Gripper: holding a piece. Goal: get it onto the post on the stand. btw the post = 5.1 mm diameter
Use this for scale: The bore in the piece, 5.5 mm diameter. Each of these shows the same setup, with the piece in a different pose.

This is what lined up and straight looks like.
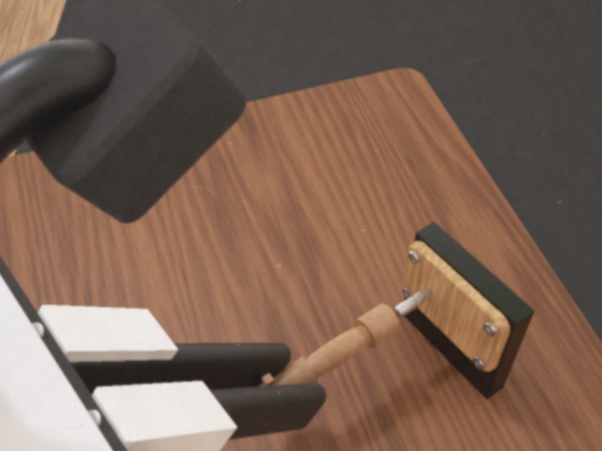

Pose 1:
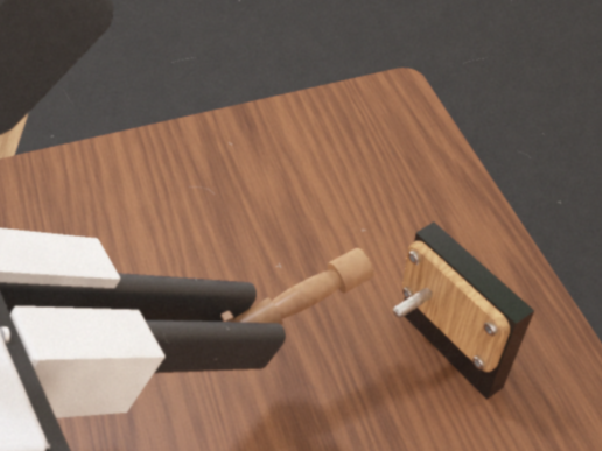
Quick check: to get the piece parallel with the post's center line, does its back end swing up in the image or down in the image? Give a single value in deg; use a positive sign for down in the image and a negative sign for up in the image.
3.2
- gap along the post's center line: 4.1 mm
